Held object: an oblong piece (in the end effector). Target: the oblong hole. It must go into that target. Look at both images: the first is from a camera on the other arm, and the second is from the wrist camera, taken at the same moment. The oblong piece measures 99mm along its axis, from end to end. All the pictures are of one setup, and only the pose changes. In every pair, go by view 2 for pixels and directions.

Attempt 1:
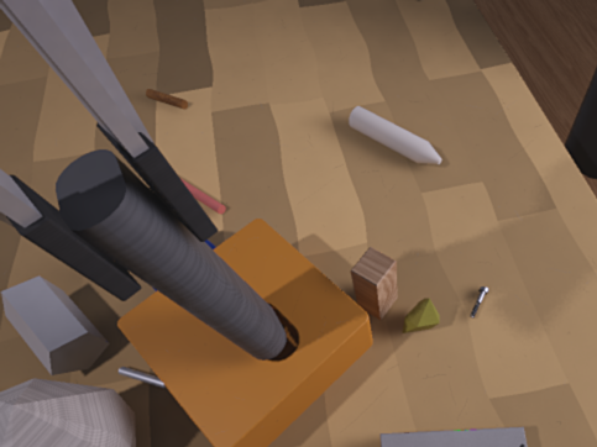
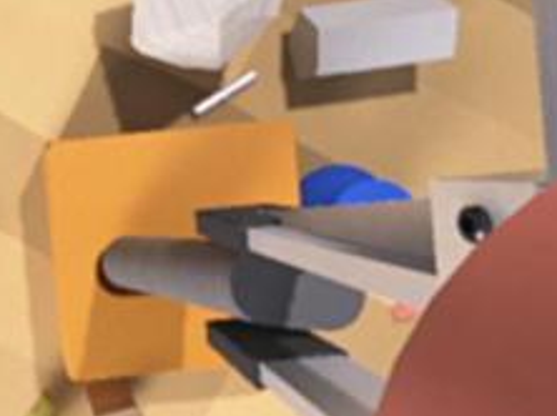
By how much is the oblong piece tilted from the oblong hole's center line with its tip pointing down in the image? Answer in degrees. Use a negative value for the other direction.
6.8
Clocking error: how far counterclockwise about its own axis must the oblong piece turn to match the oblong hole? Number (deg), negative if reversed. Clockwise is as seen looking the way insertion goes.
12.9
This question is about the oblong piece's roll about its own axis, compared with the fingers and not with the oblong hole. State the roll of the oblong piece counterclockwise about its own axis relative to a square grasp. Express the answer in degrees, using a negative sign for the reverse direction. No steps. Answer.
-13.1
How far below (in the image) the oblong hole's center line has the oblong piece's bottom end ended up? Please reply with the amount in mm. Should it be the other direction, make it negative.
-2

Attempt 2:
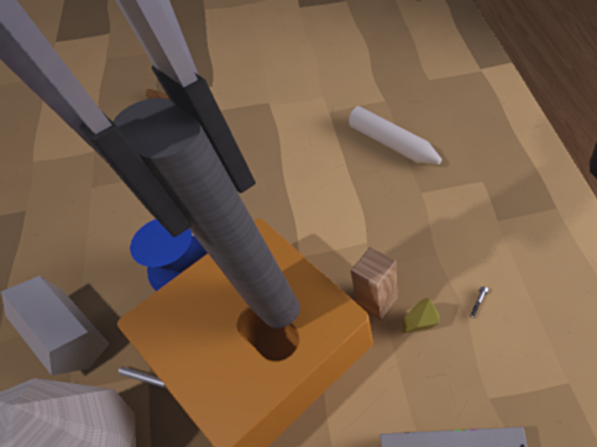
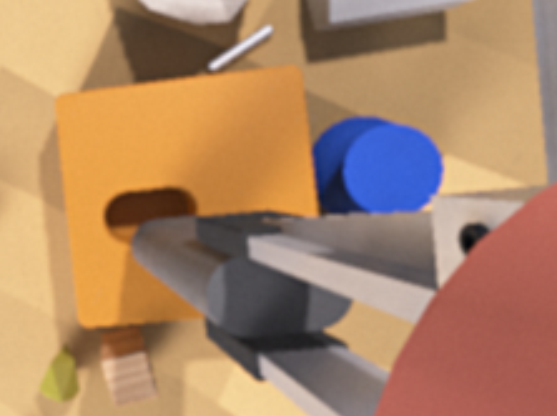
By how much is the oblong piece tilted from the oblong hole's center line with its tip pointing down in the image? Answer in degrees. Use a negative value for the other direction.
-0.2
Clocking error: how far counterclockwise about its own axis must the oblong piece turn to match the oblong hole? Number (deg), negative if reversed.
0.2
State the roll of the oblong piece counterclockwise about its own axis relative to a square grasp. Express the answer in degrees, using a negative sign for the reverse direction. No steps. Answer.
0.6
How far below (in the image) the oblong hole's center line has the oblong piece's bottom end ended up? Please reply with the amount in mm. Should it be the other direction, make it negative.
10

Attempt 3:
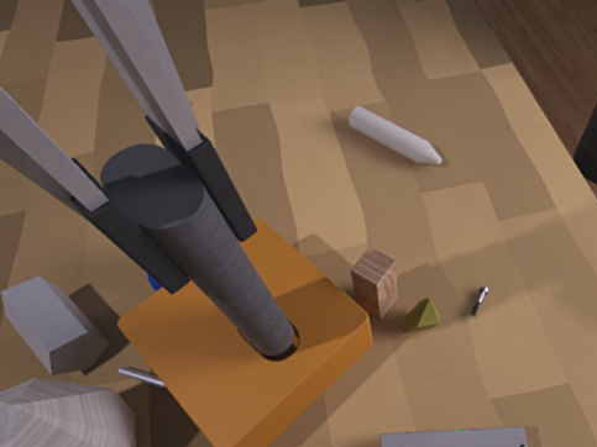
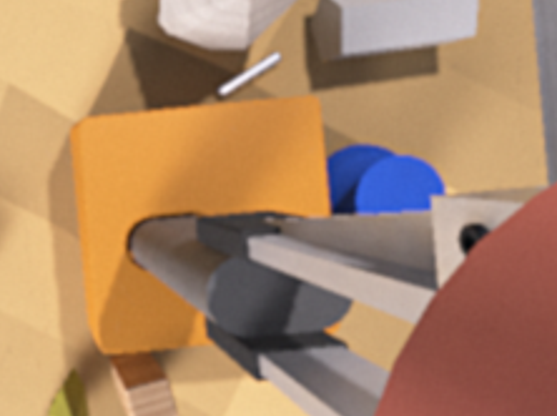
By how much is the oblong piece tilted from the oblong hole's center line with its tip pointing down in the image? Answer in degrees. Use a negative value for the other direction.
0.0
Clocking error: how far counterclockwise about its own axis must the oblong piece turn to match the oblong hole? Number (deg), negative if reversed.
0.0
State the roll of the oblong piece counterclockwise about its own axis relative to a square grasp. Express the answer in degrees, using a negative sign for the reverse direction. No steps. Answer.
0.0
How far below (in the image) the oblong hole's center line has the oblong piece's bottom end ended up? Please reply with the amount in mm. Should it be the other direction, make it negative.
0
